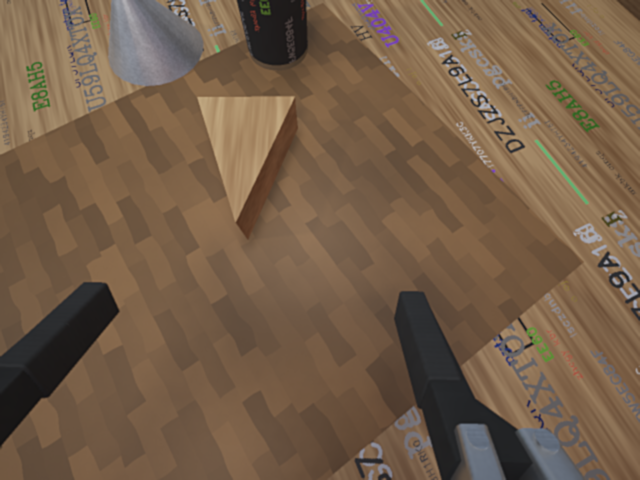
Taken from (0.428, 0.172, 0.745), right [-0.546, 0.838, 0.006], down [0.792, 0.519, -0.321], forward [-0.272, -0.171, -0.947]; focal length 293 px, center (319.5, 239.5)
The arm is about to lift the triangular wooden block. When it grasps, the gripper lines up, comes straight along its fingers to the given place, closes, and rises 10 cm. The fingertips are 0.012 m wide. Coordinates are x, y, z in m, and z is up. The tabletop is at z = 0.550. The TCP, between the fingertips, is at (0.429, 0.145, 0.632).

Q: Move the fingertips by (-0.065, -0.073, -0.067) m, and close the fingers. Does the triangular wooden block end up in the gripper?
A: Yes.

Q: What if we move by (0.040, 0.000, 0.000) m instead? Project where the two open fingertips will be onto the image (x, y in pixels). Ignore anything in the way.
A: (29, 395) and (341, 404)

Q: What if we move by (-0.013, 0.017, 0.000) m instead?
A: (171, 293) and (451, 301)

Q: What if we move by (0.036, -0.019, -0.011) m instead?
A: (31, 352) and (303, 360)

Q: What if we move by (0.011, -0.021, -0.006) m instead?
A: (67, 293) and (333, 301)

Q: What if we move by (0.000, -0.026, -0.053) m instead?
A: (142, 284) and (331, 289)

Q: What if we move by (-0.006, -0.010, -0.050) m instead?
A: (168, 289) and (362, 295)
